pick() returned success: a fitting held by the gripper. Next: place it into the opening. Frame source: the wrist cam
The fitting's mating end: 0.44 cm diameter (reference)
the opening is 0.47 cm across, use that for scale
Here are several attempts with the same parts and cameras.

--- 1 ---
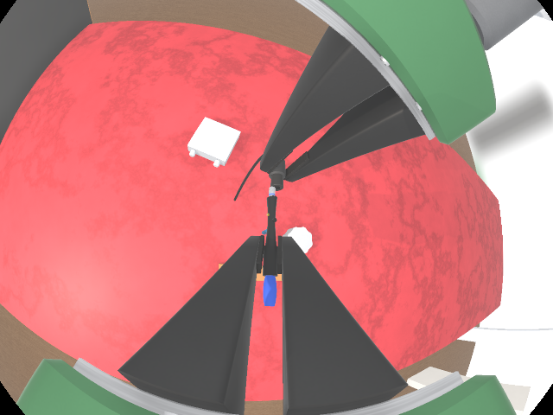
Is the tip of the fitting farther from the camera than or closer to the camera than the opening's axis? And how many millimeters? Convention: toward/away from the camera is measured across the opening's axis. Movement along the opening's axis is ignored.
2.5 mm closer
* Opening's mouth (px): (277, 187)
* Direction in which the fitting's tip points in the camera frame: [0.01, -0.89, 0.46]

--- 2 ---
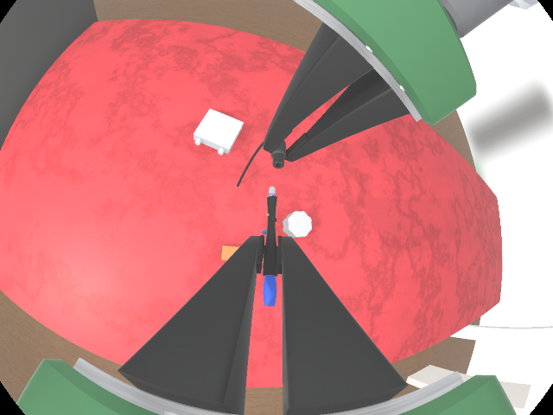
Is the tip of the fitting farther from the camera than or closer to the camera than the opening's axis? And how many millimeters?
5.4 mm closer
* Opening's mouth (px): (278, 165)
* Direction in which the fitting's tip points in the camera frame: [0.01, -0.89, 0.46]
